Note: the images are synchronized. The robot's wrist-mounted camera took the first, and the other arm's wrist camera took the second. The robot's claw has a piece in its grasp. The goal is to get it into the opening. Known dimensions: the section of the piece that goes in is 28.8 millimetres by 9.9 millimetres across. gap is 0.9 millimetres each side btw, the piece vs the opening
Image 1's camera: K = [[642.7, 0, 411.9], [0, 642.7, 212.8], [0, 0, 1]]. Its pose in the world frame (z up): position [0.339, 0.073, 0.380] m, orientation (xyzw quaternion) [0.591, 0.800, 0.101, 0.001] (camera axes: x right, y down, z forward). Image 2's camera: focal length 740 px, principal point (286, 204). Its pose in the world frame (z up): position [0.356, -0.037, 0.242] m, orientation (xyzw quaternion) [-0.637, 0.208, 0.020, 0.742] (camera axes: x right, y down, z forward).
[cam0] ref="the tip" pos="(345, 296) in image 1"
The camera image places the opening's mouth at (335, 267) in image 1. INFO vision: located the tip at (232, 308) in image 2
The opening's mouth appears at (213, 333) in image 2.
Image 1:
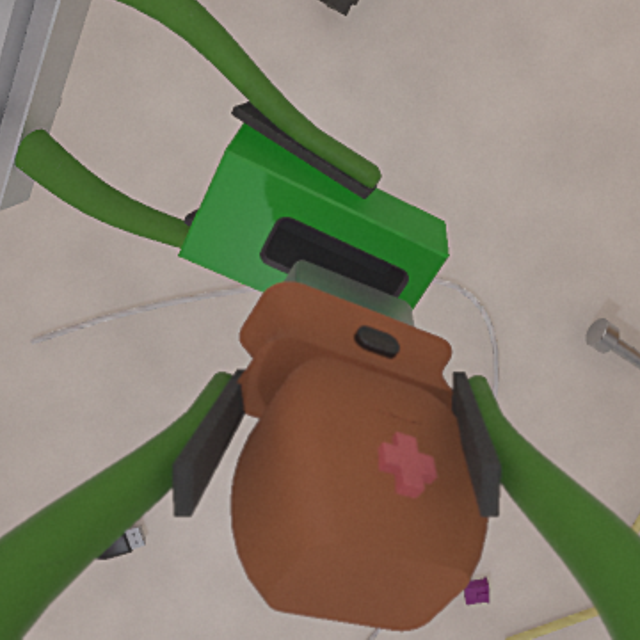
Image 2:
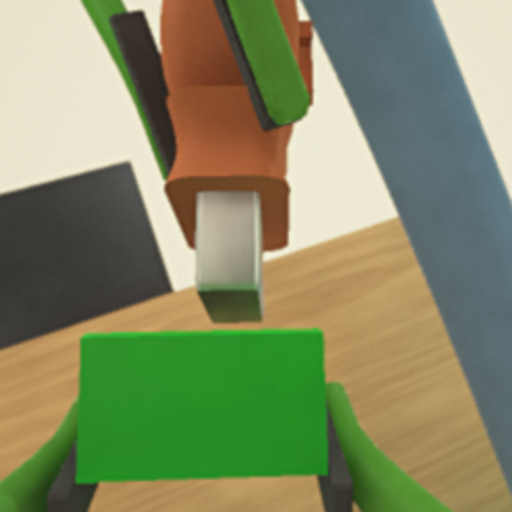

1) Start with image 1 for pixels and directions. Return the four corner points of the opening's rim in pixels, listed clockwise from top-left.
(282, 217), (407, 275), (383, 312), (261, 258)

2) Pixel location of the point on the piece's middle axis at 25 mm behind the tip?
(352, 381)

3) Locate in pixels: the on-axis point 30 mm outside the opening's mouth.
(319, 355)

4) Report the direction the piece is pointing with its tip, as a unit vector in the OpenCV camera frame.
[-0.14, -0.53, 0.84]

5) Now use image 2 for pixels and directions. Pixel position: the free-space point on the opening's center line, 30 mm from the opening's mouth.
(212, 153)

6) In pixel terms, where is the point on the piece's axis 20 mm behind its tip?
(233, 197)

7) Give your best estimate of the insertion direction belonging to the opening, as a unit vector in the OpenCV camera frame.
[0.02, 0.98, -0.18]

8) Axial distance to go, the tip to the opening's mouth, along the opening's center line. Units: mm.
4 mm

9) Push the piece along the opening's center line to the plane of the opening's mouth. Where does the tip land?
(233, 333)

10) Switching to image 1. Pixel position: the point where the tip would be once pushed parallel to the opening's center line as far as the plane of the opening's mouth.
(347, 285)

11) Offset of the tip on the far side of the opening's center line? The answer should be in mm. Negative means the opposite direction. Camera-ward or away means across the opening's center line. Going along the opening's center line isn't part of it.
+4

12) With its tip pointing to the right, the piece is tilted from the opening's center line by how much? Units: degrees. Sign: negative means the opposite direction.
-8

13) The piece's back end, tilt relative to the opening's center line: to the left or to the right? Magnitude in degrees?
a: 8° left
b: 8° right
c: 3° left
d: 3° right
b

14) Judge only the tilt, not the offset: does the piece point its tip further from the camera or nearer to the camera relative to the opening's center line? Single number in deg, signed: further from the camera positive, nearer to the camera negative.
-3

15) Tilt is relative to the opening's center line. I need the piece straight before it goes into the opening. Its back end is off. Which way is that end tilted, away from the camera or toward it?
Away from the camera.

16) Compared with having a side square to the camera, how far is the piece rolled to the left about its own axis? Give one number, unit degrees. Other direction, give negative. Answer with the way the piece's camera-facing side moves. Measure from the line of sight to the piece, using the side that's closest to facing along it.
-33

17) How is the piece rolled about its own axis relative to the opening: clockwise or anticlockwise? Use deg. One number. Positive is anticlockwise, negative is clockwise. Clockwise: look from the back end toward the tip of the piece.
-3

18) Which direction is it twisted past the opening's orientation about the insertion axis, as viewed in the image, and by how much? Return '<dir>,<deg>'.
clockwise,3

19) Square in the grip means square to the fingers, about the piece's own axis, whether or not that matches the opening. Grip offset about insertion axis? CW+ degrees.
+30°

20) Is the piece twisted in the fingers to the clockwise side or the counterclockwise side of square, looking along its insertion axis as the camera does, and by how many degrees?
the clockwise side, 30 degrees

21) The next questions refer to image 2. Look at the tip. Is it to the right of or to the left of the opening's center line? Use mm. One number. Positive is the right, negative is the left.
+3

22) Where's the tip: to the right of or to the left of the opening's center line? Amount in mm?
3 mm right
